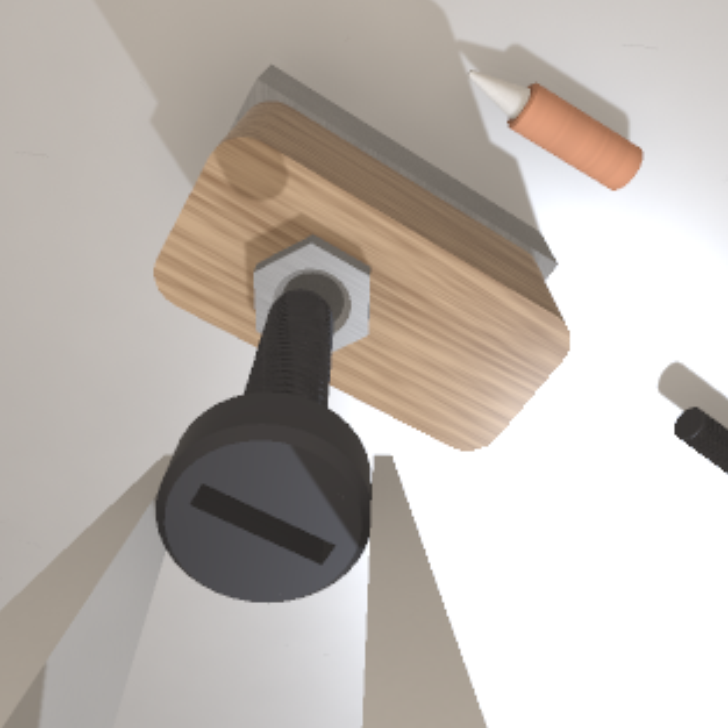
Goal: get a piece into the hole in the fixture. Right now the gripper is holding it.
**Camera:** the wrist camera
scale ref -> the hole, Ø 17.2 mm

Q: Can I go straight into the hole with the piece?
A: No. Swing the piece's back end 6 deg away from the viewer, pivoting on its tip. Shift the piece 1.9 mm to the right and 6.4 mm away from the viewer. Then push it straight in.
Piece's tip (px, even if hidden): [301, 318]
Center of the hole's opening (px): [312, 304]
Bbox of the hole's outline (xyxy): [280, 275, 343, 332]
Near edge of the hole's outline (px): [318, 276]
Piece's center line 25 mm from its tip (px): [293, 363]
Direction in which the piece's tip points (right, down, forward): [-0.04, -0.36, 0.93]
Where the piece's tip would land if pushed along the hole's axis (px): [309, 282]
